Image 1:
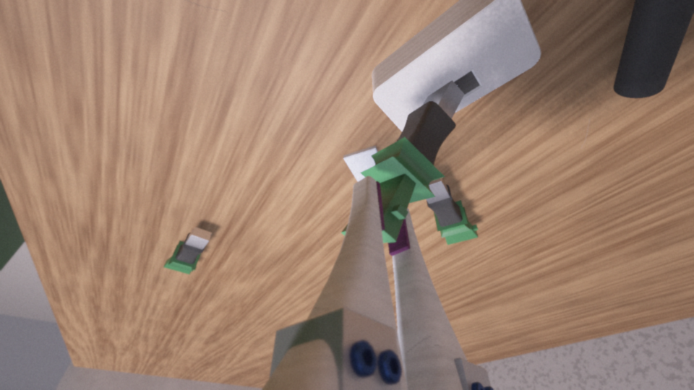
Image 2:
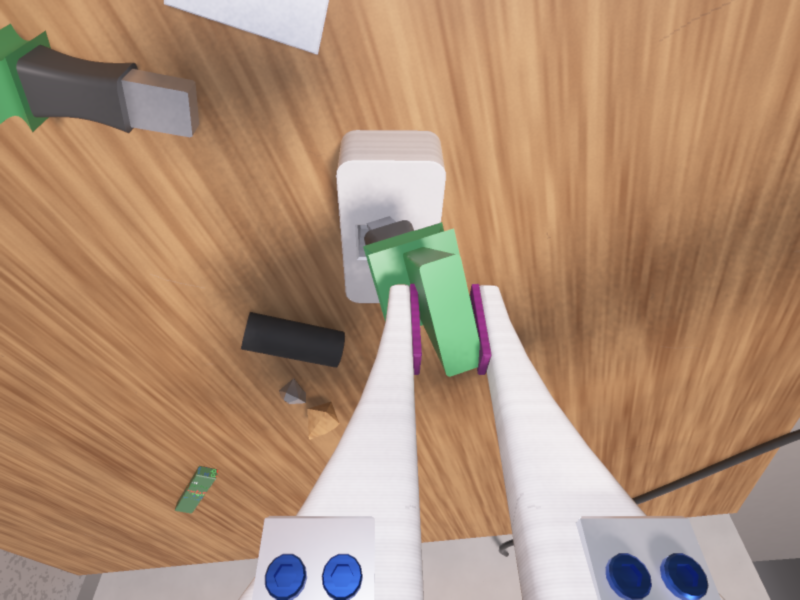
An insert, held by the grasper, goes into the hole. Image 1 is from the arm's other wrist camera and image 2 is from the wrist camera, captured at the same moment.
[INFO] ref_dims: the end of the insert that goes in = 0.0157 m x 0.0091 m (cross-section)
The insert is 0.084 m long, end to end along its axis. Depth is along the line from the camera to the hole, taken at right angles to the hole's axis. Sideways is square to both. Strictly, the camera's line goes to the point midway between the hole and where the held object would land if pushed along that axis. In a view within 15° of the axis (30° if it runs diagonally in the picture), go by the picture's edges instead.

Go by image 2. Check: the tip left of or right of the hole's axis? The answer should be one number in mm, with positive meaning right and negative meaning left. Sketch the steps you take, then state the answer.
Tip at [383, 239], hole at [370, 243]
Gap along the axis ≈ 4.6 mm
Pushed straight in, it lands at [383, 231]
Its miss has a component of 12.2 px right
Scale that way ≈ 2.56 px/mm
Offset = 12.2 / 2.56 = 4.8 mm
Answer: 4.8
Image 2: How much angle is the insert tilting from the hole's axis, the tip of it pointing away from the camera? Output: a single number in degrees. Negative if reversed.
28
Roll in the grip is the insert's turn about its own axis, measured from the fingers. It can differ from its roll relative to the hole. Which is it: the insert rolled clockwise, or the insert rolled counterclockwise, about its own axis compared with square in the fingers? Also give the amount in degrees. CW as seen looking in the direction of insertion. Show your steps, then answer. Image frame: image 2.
Across its tip, its midline runs from [372, 242] to [393, 235]
Square in the fingers, that would run from [371, 239] to [394, 238]
So it's rolled about 16° counterclockwise
Answer: counterclockwise, 16°
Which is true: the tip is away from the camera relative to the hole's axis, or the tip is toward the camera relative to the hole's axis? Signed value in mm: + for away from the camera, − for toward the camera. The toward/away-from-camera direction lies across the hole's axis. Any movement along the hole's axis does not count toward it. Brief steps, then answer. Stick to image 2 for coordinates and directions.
Image 2: tip at [383, 239], hole at [370, 243]
Image 1: tip at [445, 94], hole at [460, 89]
Let g be the gap along the axis, d the offset away from image 2's camera, and s the offset to the right in image 2
s ≈ 4.8 mm
In image 2 it looks -1.7 mm out along the axis: 0.64 g + 0.76 d - 0.02 s = -1.7
In image 1 it looks -6.6 mm across the axis (right is positive): 0.99 d - 0.13 s = -6.6
Solving: g = 4.7 mm, d = -6.0 mm
Answer: -6.0
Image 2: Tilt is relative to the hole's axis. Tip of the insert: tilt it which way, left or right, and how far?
10° to the right
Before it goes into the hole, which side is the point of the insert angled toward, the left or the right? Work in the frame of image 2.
It's angled toward the left.
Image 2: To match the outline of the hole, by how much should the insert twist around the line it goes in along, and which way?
Clockwise, 13°.
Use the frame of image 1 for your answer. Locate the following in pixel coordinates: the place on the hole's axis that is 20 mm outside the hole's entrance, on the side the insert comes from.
[469, 113]
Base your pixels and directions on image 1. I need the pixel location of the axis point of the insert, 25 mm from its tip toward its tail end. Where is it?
[426, 129]
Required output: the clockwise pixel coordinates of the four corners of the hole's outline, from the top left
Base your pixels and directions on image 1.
[439, 92], [471, 71], [480, 86], [449, 105]
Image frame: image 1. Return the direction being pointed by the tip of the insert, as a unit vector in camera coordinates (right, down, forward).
[0.49, -0.76, 0.43]
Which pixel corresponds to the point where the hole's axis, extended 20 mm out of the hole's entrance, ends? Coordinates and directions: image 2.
[369, 278]
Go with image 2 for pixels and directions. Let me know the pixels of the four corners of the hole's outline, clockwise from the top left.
[357, 226], [383, 226], [382, 258], [358, 258]
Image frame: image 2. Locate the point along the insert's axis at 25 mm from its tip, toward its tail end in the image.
[396, 254]
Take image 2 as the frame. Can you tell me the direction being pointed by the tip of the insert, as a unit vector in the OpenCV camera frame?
[-0.19, -0.31, 0.93]
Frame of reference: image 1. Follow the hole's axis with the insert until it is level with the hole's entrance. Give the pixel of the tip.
[444, 89]
